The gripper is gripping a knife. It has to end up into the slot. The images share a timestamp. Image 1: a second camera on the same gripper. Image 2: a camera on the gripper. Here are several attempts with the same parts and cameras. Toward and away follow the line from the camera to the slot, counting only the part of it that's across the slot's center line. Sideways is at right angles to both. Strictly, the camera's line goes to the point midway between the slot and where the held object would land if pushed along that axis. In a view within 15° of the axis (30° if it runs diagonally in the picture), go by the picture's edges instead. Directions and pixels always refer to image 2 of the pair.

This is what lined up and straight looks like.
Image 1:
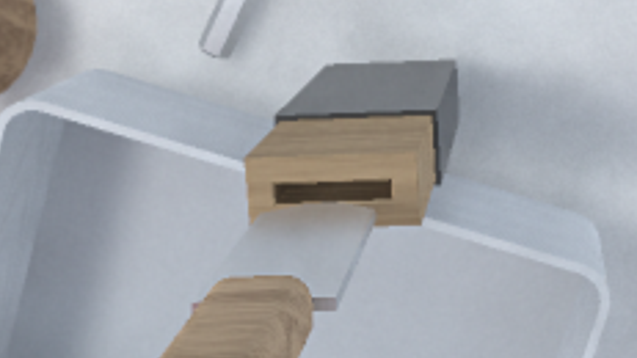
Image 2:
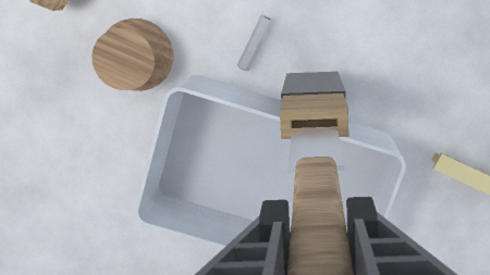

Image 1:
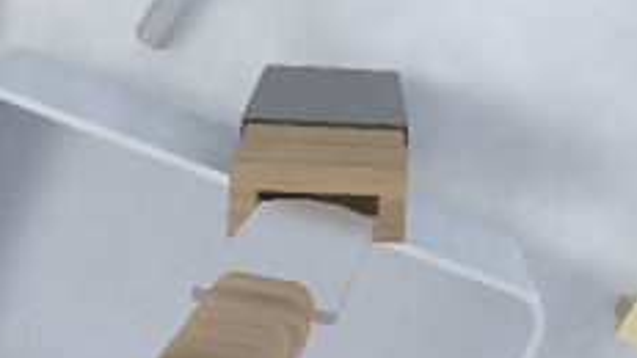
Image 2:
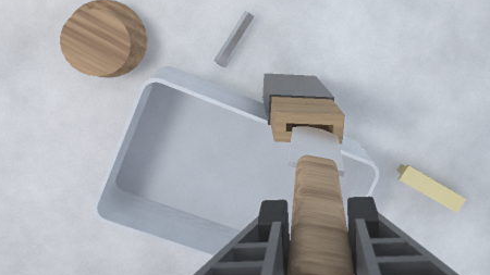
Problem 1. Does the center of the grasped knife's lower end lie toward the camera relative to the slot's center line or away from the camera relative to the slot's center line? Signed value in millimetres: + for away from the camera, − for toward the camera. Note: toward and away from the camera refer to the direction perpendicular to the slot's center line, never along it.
-0.5

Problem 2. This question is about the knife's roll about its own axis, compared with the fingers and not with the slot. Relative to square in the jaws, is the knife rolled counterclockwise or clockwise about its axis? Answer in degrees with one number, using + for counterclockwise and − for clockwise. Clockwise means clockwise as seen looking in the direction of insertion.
-13

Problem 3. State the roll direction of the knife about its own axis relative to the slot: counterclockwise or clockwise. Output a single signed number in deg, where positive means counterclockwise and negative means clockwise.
-7

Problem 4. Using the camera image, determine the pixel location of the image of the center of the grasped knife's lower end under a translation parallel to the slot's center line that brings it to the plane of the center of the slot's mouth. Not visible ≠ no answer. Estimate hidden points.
(312,125)

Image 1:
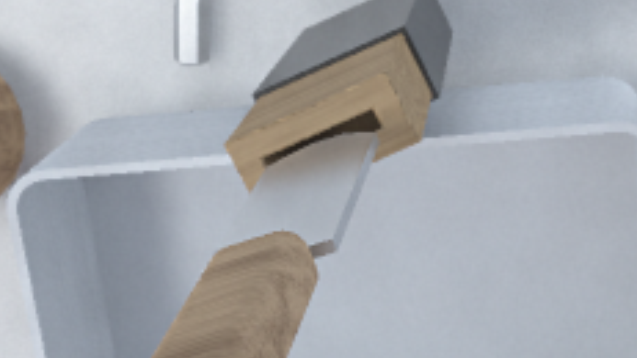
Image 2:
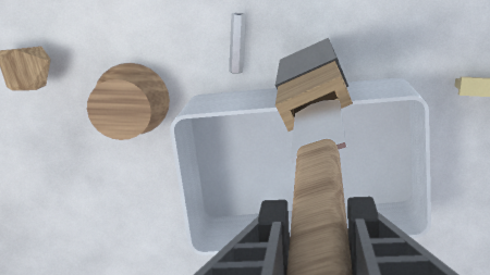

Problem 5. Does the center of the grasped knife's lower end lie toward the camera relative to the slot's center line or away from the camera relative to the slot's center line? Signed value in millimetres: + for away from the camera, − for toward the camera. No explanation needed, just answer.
-0.8

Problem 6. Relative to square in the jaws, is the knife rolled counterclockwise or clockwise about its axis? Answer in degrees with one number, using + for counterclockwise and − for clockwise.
16

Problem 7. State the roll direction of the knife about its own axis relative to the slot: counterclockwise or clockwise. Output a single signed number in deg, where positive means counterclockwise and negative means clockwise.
-6

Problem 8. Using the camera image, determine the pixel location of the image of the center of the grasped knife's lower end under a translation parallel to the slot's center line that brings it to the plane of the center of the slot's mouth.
(317,102)

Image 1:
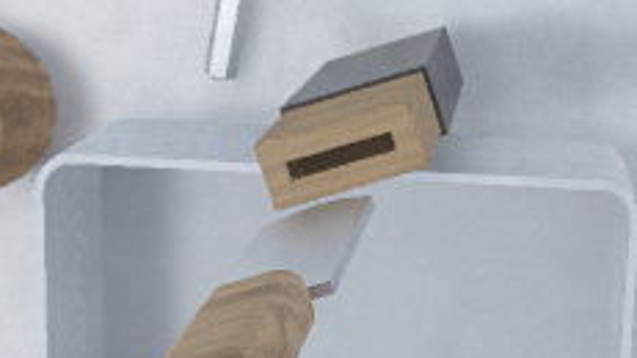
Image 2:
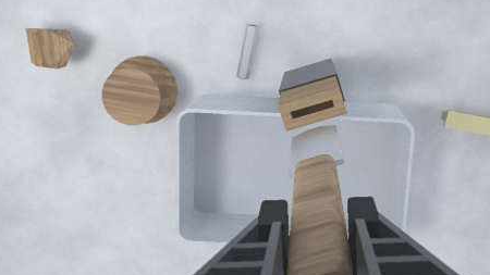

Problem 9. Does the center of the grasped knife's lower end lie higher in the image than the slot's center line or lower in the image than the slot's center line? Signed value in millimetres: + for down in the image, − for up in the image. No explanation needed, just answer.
3.4

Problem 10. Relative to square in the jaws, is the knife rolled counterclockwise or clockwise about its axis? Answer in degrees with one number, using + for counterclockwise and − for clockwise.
14

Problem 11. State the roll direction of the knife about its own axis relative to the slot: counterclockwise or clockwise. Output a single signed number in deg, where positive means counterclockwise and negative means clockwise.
0

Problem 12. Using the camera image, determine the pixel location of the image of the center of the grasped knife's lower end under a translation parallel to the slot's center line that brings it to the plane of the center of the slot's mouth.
(313,115)

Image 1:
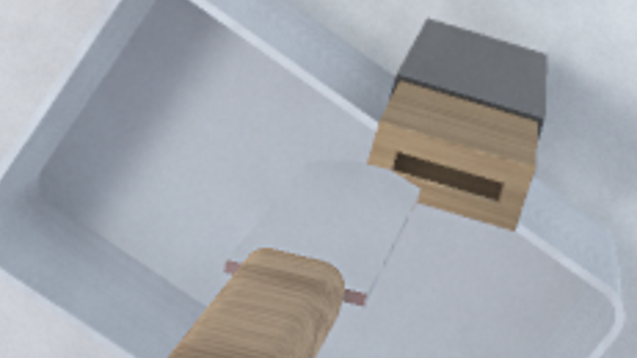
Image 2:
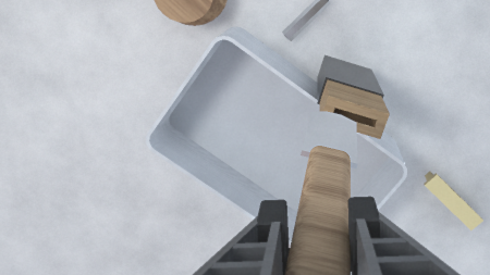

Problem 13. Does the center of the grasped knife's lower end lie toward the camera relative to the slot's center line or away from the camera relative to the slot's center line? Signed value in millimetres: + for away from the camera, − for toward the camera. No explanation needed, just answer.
-12.5

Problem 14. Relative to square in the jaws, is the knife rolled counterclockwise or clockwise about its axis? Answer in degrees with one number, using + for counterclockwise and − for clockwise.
-15

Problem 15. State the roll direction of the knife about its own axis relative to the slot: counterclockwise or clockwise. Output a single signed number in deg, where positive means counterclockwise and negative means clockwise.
4

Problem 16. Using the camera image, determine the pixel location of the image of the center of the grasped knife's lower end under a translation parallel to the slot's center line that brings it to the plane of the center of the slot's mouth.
(332,99)
